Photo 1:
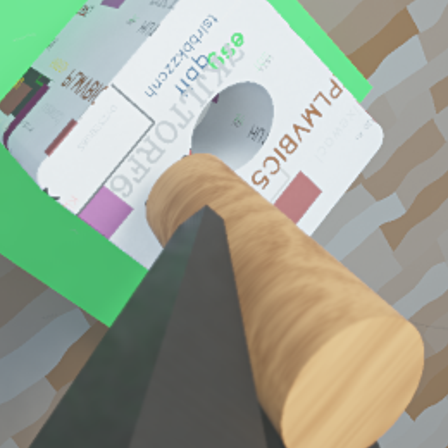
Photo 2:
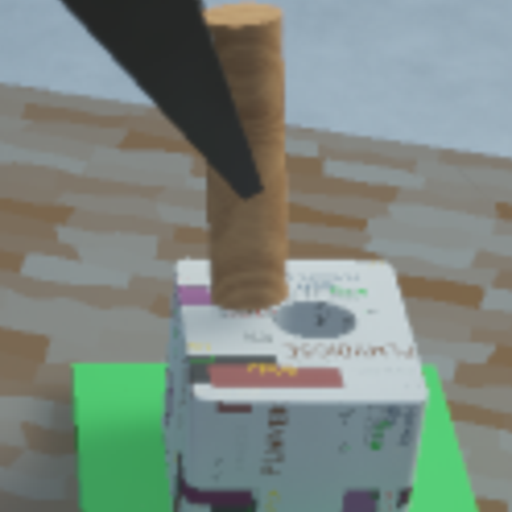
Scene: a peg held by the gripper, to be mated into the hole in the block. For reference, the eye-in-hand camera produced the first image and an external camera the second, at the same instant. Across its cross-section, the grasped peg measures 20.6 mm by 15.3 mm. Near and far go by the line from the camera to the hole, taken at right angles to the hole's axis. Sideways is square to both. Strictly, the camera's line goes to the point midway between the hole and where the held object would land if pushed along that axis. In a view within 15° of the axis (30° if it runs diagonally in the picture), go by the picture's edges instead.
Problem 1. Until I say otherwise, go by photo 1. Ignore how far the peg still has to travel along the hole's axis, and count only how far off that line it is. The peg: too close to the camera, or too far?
Too close
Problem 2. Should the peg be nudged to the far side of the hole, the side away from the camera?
Yes
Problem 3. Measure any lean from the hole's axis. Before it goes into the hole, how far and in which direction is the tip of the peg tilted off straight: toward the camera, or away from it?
8.0° away from the camera
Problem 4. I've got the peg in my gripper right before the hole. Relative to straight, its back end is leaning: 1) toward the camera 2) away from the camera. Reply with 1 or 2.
1
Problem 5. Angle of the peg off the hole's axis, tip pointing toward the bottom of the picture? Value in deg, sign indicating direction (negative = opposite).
-4.4
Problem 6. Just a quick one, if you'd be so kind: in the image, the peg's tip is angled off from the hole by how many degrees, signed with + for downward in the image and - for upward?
-4.4°
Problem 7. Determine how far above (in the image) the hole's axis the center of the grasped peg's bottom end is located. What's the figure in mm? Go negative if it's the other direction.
-17.4
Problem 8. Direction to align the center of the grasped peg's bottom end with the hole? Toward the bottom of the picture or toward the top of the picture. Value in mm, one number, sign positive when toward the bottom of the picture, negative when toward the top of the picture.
-17.4
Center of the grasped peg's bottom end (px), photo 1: (187, 196)
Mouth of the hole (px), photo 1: (233, 128)
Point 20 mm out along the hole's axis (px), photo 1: (278, 149)
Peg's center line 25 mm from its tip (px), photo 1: (221, 236)
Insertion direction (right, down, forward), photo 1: [-0.45, -0.24, 0.86]
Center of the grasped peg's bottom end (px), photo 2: (249, 297)
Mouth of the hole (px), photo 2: (314, 319)
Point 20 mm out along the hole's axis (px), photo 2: (323, 257)
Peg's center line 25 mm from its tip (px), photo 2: (246, 212)
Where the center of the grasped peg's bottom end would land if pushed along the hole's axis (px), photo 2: (247, 315)
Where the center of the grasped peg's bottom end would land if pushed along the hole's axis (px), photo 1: (176, 188)
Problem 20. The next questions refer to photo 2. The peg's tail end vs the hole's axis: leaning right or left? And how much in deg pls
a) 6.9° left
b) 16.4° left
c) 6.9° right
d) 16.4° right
a
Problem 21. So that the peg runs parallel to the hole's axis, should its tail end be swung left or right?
Right
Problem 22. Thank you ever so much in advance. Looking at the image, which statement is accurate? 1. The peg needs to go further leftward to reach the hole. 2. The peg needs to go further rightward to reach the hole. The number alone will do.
2
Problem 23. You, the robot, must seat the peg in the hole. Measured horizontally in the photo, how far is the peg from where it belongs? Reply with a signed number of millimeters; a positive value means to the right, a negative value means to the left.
-17.9 mm
